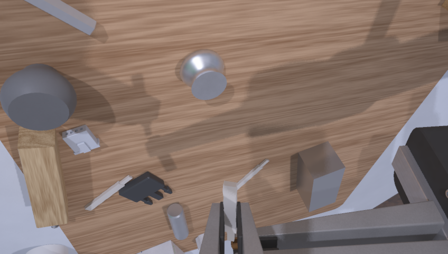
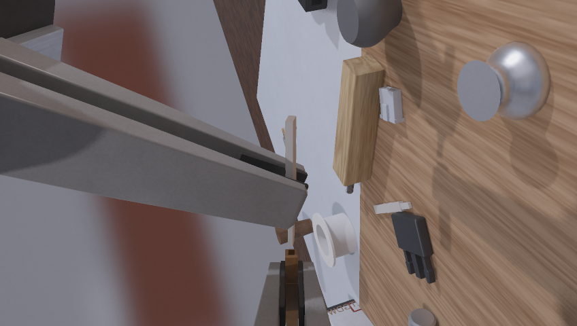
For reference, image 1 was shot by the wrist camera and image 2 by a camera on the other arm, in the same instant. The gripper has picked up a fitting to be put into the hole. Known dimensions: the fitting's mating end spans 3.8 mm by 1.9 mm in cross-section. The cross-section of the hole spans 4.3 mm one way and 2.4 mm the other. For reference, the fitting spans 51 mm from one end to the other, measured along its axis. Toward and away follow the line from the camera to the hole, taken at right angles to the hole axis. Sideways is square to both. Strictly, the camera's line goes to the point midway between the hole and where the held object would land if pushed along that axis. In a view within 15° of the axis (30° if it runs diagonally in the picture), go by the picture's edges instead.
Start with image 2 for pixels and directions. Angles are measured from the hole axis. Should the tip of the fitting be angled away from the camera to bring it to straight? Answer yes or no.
no

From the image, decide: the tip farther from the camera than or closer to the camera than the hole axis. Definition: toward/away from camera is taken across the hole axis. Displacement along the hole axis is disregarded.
Farther

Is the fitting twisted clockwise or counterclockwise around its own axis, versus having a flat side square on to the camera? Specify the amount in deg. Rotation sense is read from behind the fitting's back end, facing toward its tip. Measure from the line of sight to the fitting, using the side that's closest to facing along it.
Unclear from this view: probably between 39 deg clockwise and 9 deg counterclockwise. A closer look or another angle would help.

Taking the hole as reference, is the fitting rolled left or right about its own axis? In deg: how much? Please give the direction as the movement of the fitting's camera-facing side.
Can't tell exactly from this view: somewhere between 42 deg left and 7 deg left. I'd look again from closer, or from another side.

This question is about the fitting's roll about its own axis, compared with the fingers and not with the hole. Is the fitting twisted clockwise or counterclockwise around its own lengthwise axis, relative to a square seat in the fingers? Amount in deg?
Hard to tell from this view: somewhere between 27 deg clockwise and 9 deg counterclockwise. A closer look or another angle would help.
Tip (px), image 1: [230, 239]
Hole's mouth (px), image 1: [236, 240]
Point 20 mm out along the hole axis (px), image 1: [227, 223]
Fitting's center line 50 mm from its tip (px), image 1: [229, 185]
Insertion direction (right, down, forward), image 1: [0.25, 0.69, 0.68]
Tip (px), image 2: [291, 243]
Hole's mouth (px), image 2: [291, 252]
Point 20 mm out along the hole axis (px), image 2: [290, 202]
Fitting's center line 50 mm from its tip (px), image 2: [290, 121]
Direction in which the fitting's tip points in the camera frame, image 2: [0.01, 0.89, 0.47]
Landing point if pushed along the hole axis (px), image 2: [291, 249]
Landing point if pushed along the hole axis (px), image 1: [232, 241]
